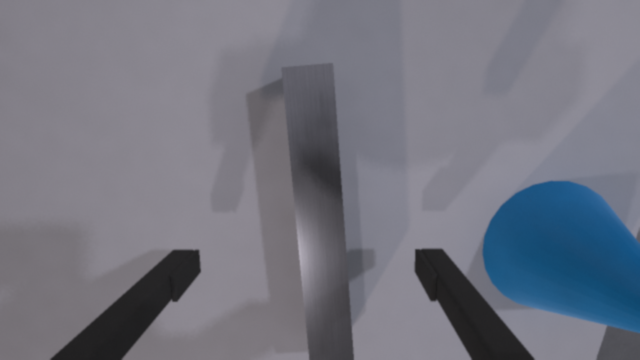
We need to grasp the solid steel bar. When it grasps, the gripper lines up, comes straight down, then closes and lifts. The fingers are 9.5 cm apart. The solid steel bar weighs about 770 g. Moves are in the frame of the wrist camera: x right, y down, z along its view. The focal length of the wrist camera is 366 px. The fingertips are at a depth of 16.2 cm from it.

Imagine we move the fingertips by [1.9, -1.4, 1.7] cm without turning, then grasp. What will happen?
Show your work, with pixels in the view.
Open fingertips: [249, 224] and [444, 222]
Their height above the table: 2.0 cm
Way in: clear.
The fingers overlap it by 1.2 cm from their tips.
Width at the pads: 2.1 cm
Once gripped, the pads press on it head-on.
Weight: about 770 g
Center of mass: [321, 218], 0.2 cm horizontally from the middle of where it's gripped
The pads can hold that.
Answer: It's held firmly, and lifts cleanly.

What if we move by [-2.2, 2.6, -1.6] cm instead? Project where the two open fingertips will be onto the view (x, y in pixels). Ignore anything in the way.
[133, 334] and [370, 334]

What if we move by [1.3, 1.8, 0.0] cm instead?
[228, 300] and [442, 300]

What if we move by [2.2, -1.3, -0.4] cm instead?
[247, 231] and [467, 230]

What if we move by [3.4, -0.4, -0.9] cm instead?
[273, 255] and [501, 254]

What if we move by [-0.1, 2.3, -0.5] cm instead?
[194, 316] and [415, 316]

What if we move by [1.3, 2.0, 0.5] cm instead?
[233, 302] and [441, 302]

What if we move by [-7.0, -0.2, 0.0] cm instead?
[42, 256] and [254, 256]
